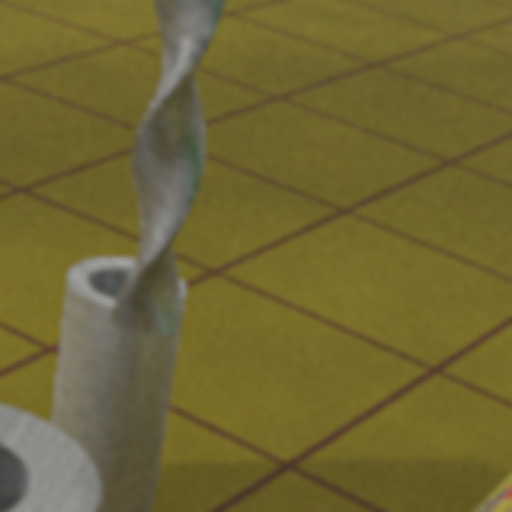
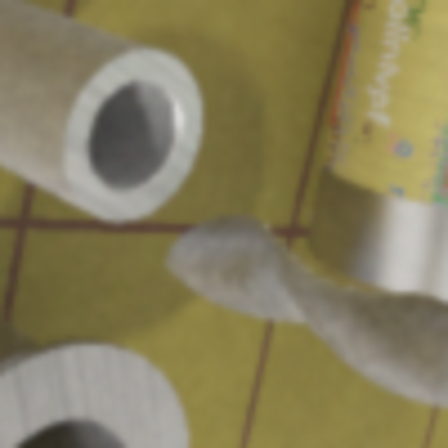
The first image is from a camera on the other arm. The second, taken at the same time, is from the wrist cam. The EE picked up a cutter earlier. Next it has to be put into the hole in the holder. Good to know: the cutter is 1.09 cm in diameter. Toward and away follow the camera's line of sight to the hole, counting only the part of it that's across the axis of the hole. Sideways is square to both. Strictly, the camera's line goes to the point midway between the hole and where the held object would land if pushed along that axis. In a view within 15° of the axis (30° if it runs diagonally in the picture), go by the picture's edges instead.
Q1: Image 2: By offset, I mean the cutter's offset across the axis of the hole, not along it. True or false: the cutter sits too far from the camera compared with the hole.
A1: True
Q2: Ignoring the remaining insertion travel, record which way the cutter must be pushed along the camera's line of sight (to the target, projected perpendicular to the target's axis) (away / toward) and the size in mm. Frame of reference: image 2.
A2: Toward, 15.3 mm
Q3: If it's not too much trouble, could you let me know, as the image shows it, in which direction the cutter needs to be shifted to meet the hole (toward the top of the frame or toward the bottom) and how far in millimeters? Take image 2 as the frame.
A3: Toward the top of the frame, 7.9 mm
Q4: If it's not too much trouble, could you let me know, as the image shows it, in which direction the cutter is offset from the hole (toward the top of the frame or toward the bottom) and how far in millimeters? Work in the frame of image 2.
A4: Toward the bottom of the frame, 7.9 mm
